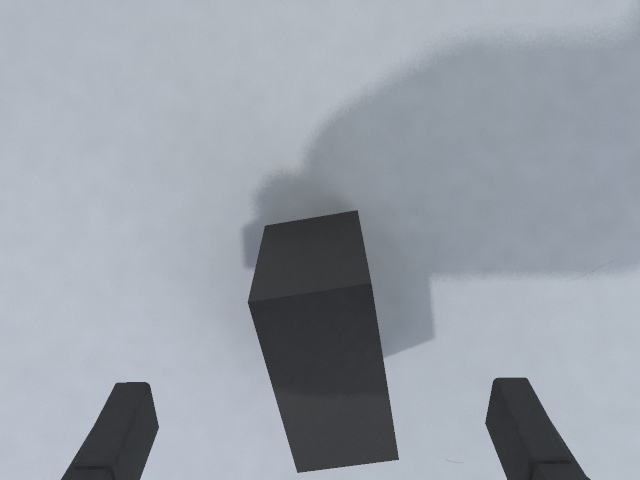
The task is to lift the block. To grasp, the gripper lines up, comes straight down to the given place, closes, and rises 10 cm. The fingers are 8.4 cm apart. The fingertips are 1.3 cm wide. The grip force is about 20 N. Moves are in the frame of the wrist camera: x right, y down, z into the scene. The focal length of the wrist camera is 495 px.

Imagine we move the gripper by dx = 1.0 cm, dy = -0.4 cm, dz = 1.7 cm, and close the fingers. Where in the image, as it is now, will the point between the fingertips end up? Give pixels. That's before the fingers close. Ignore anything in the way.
(356, 370)

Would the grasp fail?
No.

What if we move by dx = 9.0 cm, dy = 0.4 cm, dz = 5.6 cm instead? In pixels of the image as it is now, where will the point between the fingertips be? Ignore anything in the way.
(568, 362)

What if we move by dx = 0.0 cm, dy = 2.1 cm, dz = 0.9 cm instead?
(321, 471)

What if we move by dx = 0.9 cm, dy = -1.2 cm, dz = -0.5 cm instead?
(358, 361)

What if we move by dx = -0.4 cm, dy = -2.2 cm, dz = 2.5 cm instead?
(309, 304)

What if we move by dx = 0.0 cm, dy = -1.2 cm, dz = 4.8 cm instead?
(321, 325)

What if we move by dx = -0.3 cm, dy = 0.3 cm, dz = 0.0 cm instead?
(309, 416)

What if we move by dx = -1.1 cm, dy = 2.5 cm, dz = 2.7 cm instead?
(285, 457)

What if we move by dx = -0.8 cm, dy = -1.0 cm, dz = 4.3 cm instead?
(297, 333)
